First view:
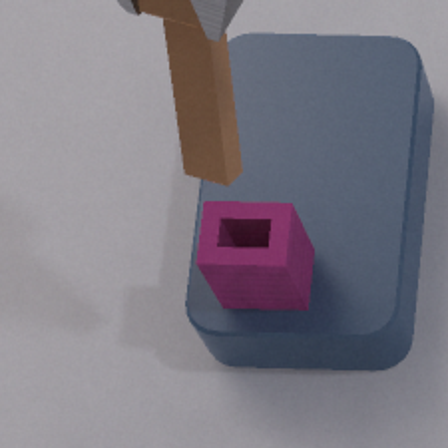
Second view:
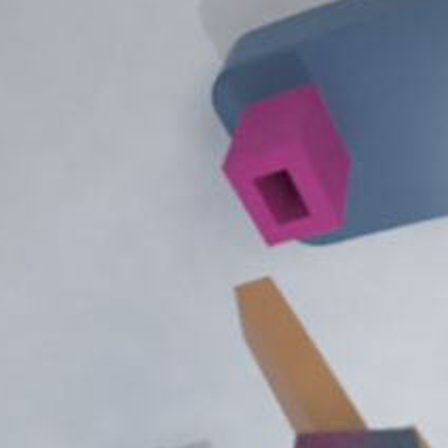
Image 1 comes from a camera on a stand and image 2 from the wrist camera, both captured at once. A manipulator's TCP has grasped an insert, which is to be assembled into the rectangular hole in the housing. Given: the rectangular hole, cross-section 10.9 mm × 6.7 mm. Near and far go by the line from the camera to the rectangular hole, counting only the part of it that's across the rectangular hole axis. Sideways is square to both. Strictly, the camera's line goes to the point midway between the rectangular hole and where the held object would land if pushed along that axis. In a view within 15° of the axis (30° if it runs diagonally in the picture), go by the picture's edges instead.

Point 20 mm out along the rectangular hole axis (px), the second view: (264, 271)

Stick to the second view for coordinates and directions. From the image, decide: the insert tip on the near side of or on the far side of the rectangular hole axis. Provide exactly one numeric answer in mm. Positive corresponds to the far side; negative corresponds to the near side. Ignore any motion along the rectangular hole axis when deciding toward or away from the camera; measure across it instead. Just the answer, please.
0.7
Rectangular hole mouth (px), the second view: (282, 197)
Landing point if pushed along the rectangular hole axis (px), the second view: (281, 200)

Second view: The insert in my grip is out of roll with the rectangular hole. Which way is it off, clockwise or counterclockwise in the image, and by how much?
Clockwise, by 19°.

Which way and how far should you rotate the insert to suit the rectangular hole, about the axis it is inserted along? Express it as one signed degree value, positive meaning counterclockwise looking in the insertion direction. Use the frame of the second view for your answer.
+19°
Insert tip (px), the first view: (213, 174)
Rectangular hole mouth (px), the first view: (244, 233)
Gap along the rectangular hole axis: 27.4 mm
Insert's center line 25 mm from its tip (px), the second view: (317, 412)

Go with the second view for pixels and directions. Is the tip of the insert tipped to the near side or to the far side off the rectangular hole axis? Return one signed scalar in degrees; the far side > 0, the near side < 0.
15
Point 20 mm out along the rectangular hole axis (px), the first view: (220, 189)

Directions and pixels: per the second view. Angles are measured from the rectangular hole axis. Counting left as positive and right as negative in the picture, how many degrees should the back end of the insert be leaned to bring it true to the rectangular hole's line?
25°
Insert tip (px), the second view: (255, 306)
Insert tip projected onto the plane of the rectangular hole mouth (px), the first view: (246, 234)
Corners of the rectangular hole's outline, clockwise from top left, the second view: (251, 179), (286, 168), (312, 216), (278, 225)

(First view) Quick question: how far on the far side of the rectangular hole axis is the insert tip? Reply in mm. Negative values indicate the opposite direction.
-0.6

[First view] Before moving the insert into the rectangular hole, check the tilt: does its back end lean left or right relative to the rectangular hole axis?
Right

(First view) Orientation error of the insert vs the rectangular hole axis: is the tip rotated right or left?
Left
